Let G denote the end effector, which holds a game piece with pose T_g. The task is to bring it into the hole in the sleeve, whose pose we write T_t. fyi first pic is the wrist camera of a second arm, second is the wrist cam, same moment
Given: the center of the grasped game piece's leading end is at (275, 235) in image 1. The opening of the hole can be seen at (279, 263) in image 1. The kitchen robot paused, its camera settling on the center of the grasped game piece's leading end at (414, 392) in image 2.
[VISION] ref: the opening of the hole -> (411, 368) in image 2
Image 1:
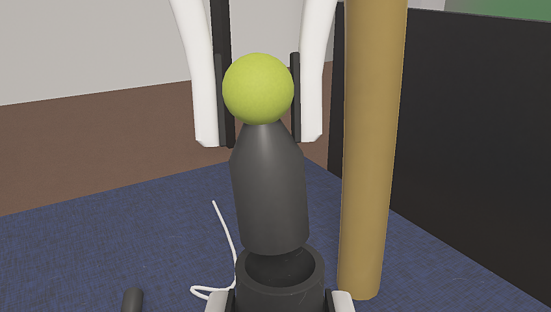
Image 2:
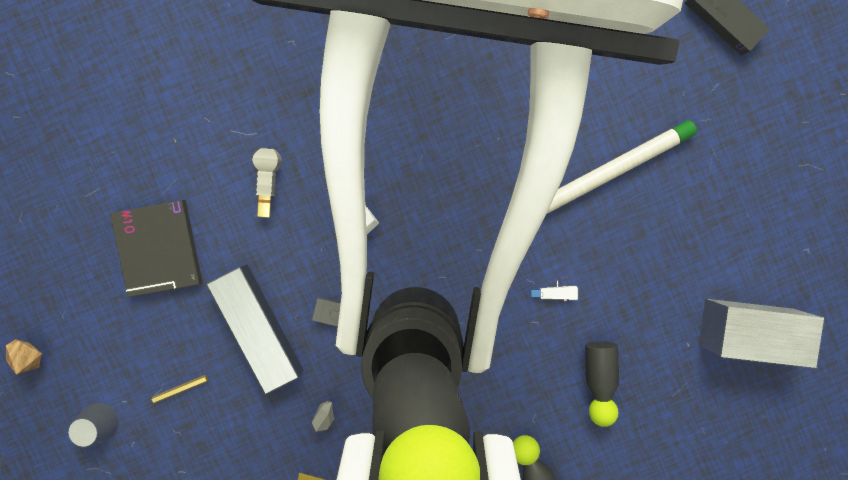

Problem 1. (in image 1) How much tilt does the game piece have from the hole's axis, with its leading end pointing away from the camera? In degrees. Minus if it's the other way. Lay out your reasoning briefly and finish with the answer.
If it were straight, the game piece would be seen about 55° from end-on
It's seen about 57° from end-on
Its tail end leans 57 - 55 = 2° away from the camera, so its leading end points towards the camera
=> -2

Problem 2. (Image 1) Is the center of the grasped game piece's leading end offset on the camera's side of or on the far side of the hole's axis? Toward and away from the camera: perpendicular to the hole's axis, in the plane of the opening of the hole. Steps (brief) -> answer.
Image 1: leading end at (275, 235), hole at (279, 263)
Image 2: leading end at (414, 392), hole at (411, 368)
Let g be the gap along the axis, d the offset away from image 1's camera, and s the offset to the right in image 1
s ≈ -1.5 mm
In image 1 it looks 8.3 mm out along the axis: 0.79 g + 0.62 d = 8.3
In image 2 it looks 6.1 mm out along the axis: 0.27 g + 0.96 d - 0.03 s = 6.1
Solving: g = 7.1 mm, d = 4.3 mm
=> far side

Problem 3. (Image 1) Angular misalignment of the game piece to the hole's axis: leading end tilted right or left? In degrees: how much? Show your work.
Leading end at (275, 235)
50 mm back along its center line: (256, 76)
If it were straight, that would be at (274, 76)
The difference has a component of 17.6 px left
At about 3.77 px/mm, that's 17.6 / 3.77 = 4.7 mm
Its tail end leans asin(4.7 / 50) = 5° that way, so its leading end points right
=> 5° right
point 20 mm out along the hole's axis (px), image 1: (279, 207)
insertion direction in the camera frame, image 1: [0.00, 0.92, 0.40]
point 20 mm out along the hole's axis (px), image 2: (409, 390)
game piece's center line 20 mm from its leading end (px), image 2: (419, 422)
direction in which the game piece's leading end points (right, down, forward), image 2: [-0.09, -0.12, 0.99]
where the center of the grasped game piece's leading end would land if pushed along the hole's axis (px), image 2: (414, 384)
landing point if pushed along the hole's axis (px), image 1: (275, 254)

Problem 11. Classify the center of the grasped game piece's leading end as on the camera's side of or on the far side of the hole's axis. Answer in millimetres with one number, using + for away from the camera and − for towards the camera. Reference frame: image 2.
4.4

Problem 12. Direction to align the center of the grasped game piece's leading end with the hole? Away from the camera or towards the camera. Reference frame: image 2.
towards

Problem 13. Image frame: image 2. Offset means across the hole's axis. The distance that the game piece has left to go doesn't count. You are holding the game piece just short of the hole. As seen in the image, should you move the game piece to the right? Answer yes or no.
No
